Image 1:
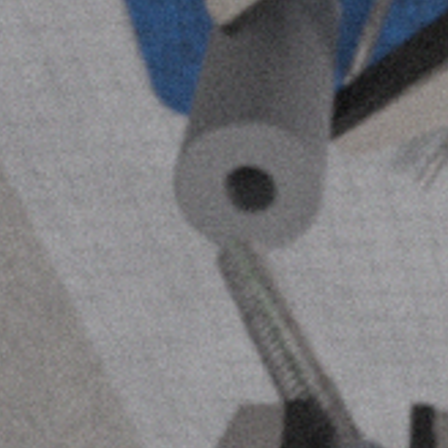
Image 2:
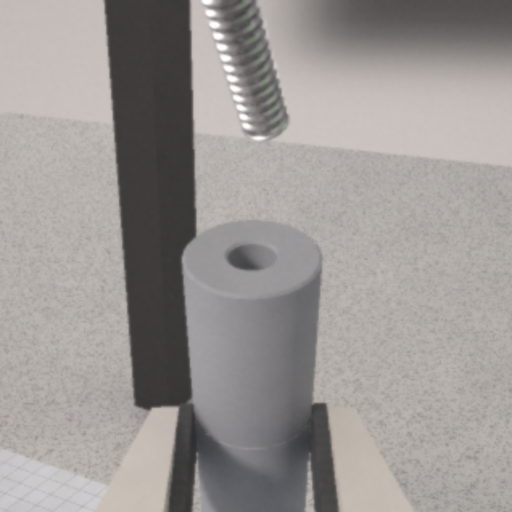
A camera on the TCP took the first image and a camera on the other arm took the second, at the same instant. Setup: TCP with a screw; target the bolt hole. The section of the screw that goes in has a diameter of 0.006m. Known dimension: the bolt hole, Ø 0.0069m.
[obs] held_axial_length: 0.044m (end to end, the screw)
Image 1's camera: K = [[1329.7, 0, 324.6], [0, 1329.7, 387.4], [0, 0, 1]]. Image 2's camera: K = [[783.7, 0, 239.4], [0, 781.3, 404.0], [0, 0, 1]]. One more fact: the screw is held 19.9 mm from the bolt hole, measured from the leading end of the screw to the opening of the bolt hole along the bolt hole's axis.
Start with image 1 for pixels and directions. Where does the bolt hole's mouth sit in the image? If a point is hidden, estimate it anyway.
(248, 190)

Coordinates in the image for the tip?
(239, 256)

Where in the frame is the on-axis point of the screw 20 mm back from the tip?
(290, 358)

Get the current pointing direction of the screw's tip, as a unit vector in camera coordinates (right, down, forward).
[-0.31, -0.61, 0.73]

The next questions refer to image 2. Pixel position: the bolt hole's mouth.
(252, 255)

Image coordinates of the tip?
(266, 125)

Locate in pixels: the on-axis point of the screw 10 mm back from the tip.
(245, 53)

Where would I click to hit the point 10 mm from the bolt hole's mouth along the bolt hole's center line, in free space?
(251, 189)

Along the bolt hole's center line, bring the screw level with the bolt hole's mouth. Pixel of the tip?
(265, 265)

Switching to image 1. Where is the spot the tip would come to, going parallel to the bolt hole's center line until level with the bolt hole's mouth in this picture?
(254, 169)

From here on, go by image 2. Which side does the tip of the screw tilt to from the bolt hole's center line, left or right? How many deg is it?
13.6° right

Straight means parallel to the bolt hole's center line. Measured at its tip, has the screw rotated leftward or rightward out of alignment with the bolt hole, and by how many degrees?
Rightward, 13.6°

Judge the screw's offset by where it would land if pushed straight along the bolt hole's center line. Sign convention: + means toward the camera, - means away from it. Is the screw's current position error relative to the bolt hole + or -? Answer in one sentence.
The error is +.

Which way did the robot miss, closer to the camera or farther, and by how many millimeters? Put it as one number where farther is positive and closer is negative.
-2.7 mm

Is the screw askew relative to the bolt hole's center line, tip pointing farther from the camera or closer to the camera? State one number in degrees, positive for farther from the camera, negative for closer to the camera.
15.8
